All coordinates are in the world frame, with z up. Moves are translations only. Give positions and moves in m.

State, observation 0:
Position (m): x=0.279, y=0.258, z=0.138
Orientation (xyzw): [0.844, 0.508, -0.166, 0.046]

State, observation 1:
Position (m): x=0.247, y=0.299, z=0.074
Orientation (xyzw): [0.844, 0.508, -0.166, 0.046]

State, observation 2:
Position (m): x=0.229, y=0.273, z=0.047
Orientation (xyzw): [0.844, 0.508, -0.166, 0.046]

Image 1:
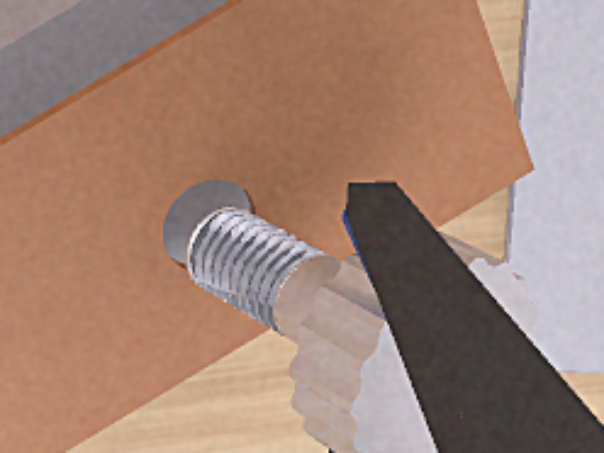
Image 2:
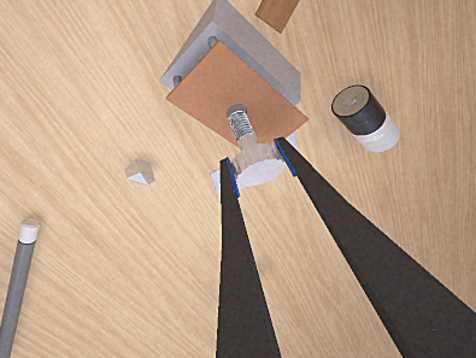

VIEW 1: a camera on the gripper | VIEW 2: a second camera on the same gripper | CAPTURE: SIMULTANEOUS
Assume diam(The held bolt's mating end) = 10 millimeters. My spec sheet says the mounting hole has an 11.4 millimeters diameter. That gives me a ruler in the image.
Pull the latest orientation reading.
[0.844, 0.508, -0.166, 0.046]
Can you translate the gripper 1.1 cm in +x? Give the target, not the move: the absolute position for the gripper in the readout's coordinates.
x=0.240, y=0.273, z=0.047
